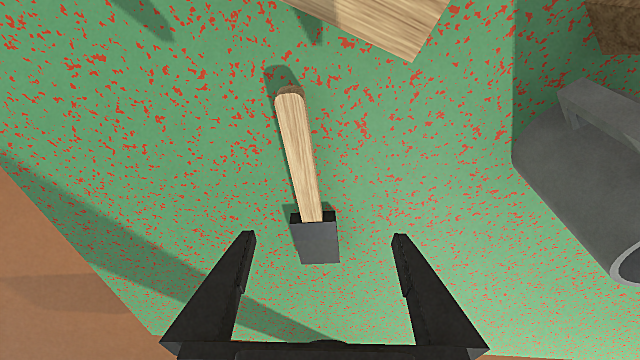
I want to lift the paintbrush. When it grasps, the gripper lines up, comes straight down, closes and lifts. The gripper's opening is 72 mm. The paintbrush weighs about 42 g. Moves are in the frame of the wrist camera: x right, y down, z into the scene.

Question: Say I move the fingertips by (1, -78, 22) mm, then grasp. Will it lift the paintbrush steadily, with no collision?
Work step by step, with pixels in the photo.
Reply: Open fingertips: (266, 100) and (383, 102)
Their height above the table: 8 mm
Way in: clear.
The fingers overlap it by 4 mm from their tips.
Width at the pads: 18 mm
Once gripped, the pads press on it head-on.
Weight: about 42 g
Center of mass: (311, 212), 106 mm horizontally from the middle of where it's gripped
The pads can hold that.
Answer: Yes

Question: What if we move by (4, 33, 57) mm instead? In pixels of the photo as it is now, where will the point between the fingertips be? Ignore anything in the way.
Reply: (327, 263)

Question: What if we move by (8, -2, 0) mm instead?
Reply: (338, 233)

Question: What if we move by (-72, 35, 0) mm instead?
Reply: (186, 303)

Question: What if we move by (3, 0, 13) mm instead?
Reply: (329, 231)

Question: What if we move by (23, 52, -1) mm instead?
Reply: (367, 336)

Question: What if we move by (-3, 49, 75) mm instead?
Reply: (318, 276)

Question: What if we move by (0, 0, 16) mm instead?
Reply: (323, 230)
